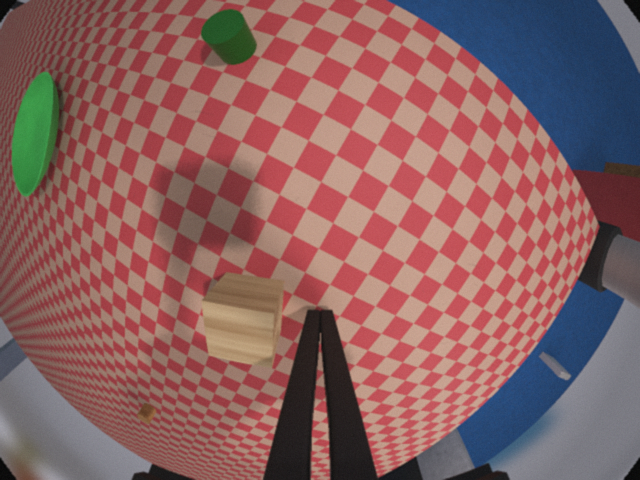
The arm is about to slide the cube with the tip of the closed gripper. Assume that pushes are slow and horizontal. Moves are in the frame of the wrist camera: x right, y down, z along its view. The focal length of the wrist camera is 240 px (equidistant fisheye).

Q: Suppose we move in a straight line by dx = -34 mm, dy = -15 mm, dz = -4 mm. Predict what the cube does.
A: It slides, and turns counterclockwise by about 20° (seen from above).

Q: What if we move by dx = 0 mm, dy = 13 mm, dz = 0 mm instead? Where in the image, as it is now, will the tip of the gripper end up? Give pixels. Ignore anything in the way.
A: (320, 334)

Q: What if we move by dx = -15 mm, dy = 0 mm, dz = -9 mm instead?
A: (296, 321)
